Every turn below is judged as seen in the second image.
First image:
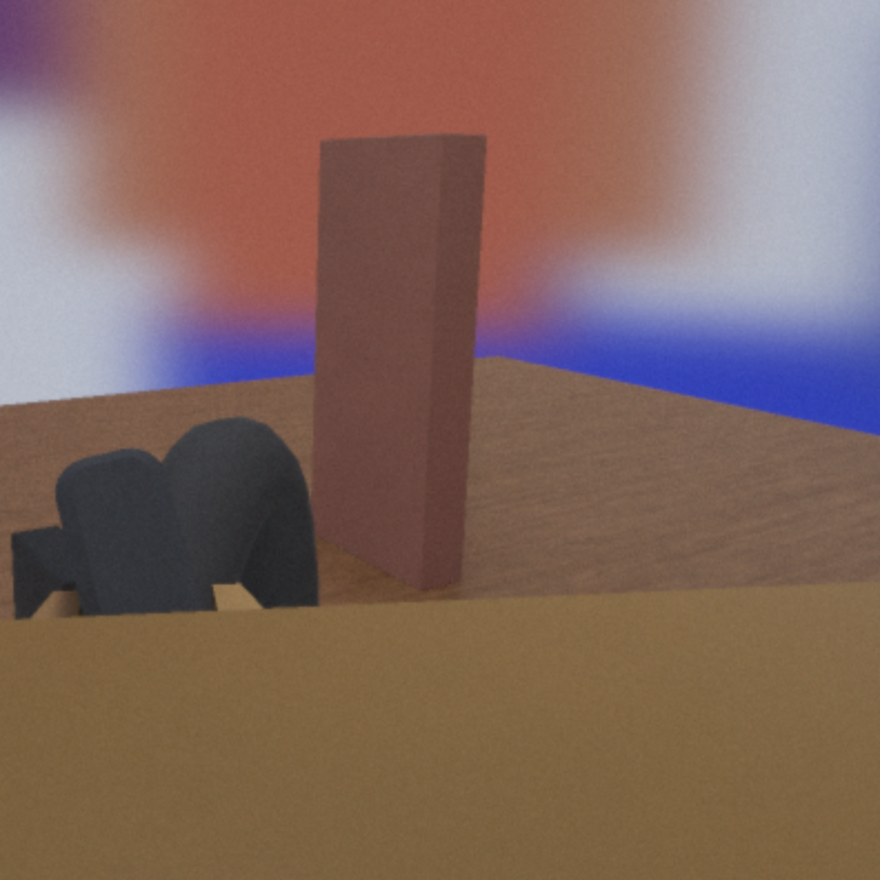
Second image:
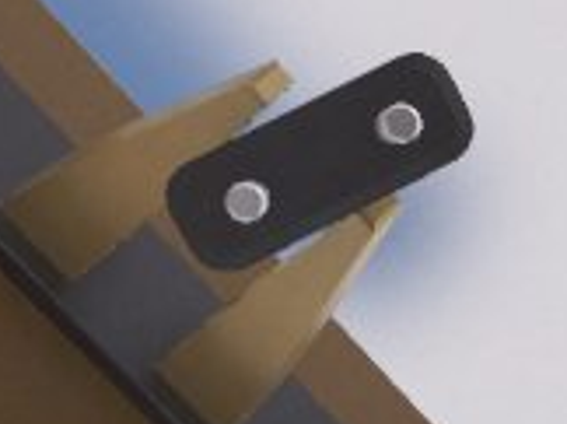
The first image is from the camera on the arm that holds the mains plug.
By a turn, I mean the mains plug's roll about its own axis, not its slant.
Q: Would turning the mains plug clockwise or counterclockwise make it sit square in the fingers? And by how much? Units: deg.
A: counterclockwise, 13.3 deg
